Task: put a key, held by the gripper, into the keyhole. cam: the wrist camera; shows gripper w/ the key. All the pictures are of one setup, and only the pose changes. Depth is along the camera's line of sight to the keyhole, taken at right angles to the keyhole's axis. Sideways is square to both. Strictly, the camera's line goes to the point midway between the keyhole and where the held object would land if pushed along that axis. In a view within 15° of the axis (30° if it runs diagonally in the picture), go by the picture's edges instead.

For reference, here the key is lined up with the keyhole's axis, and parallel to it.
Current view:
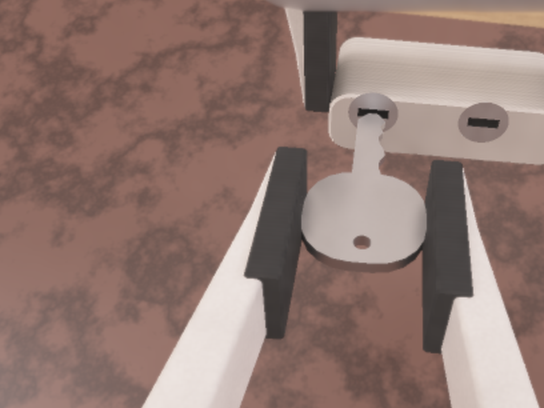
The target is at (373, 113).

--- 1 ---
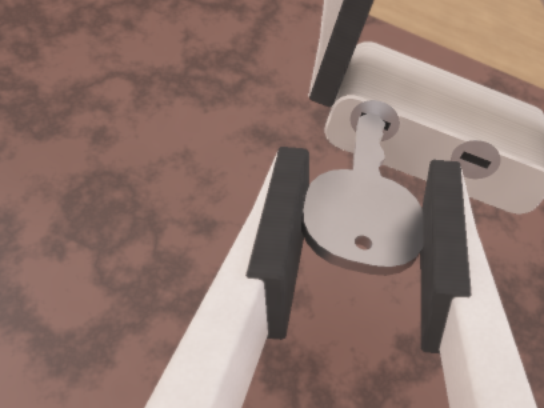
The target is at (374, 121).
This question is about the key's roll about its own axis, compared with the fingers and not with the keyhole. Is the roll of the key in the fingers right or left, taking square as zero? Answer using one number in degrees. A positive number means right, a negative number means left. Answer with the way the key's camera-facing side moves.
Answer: 11.5
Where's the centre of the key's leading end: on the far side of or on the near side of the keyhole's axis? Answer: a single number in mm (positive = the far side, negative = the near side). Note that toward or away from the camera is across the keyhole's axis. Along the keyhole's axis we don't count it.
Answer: -1.5
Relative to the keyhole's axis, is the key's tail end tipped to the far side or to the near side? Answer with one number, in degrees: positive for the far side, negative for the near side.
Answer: 1.0
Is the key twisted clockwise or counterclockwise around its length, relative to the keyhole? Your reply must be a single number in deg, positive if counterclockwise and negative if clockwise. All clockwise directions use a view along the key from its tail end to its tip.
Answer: 4.4
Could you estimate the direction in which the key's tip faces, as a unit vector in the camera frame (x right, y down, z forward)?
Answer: [0.06, -0.67, 0.74]

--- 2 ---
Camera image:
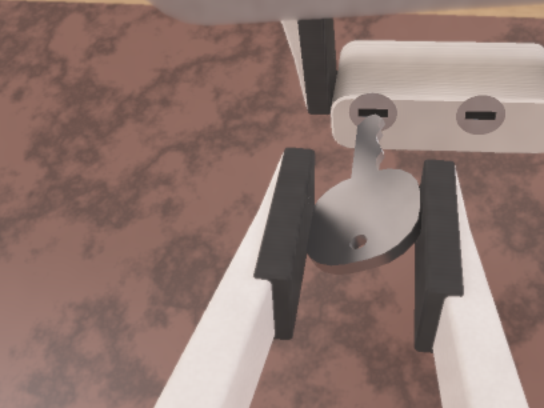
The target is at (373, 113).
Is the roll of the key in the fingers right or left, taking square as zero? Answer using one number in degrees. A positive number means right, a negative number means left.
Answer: -26.5
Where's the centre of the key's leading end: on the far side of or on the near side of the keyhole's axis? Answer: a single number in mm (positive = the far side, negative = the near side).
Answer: -3.0
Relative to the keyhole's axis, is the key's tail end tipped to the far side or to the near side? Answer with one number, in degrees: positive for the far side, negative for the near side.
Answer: -0.9
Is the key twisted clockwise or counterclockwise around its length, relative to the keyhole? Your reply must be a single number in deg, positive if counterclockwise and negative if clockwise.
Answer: 22.1
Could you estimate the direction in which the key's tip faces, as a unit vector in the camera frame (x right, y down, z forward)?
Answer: [0.06, -0.66, 0.75]

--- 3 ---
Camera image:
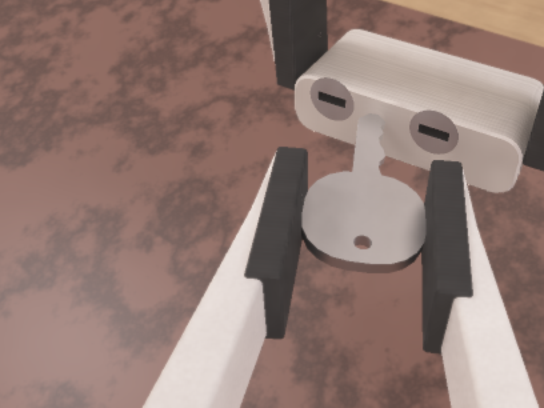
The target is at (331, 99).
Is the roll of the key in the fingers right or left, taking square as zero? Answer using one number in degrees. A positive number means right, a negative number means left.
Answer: 3.6
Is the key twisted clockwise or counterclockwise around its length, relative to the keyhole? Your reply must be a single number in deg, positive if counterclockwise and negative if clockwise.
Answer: -3.8
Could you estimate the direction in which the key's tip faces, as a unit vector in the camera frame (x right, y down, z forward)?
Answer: [0.06, -0.67, 0.74]

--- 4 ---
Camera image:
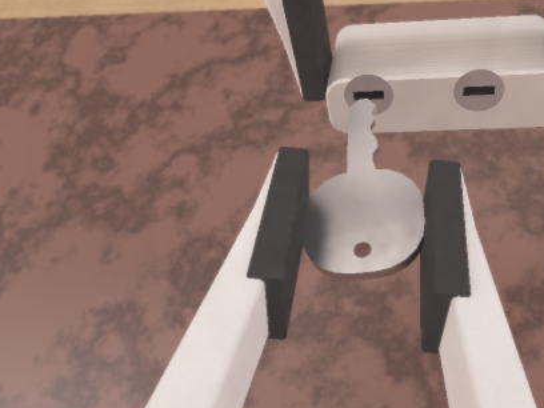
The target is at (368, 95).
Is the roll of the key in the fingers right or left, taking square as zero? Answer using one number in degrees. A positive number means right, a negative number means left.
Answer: -12.8
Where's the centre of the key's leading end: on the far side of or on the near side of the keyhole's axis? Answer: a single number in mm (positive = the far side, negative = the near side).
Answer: -2.7
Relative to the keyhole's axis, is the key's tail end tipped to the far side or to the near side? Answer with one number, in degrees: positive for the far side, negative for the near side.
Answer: 9.1
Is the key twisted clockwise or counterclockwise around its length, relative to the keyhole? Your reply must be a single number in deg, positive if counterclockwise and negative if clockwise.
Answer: 4.4
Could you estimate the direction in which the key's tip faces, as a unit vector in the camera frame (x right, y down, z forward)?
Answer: [0.00, -0.78, 0.62]

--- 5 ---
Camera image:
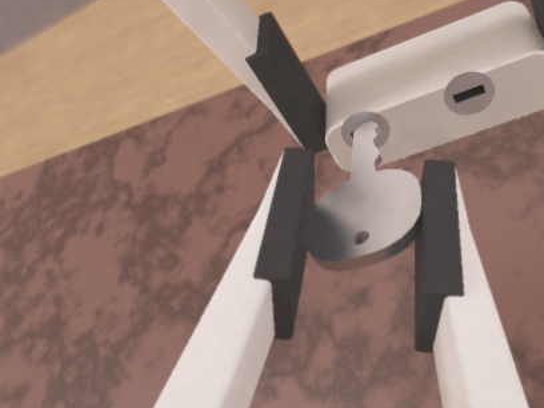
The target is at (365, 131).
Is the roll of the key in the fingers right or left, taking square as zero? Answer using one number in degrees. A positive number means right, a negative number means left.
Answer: -26.0
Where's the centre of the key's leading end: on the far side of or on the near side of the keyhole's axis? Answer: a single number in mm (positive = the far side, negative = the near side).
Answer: -3.3
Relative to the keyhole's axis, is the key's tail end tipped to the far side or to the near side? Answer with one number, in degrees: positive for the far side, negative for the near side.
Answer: -3.1
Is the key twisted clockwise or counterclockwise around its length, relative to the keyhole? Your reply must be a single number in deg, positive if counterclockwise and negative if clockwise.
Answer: -0.5
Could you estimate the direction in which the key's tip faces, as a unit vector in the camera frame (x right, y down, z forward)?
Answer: [0.03, -0.60, 0.80]
